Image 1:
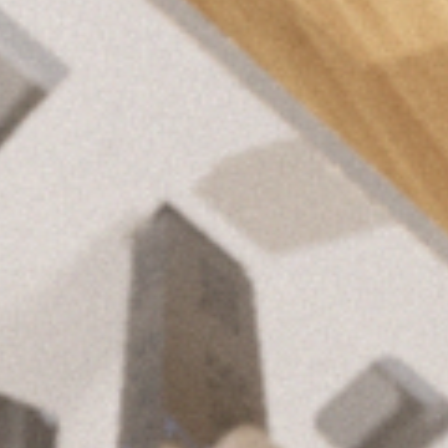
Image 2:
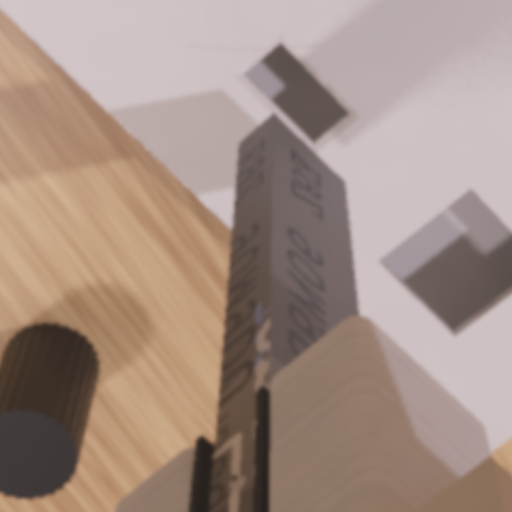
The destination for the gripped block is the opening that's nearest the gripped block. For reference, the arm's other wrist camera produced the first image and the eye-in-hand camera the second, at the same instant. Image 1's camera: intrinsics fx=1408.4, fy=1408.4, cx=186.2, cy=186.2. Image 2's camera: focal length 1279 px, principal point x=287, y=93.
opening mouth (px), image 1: x=189, y=256
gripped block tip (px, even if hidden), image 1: x=193, y=259
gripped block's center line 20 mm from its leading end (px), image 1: x=194, y=331
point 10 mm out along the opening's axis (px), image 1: x=190, y=287
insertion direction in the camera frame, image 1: [0.00, -0.37, 0.93]
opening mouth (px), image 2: x=297, y=96
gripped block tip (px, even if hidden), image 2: x=292, y=159
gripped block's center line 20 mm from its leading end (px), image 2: x=293, y=224
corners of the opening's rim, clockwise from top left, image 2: x=243, y=76, x=280, y=44, x=350, y=116, x=313, y=147
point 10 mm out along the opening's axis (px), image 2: x=298, y=122
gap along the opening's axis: 12.1 mm
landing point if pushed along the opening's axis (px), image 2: x=291, y=126
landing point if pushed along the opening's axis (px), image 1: x=192, y=223

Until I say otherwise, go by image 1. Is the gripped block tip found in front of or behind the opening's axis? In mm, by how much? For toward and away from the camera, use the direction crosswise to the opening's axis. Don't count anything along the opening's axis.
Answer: in front, 5.0 mm

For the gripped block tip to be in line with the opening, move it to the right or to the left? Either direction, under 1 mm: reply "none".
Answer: none
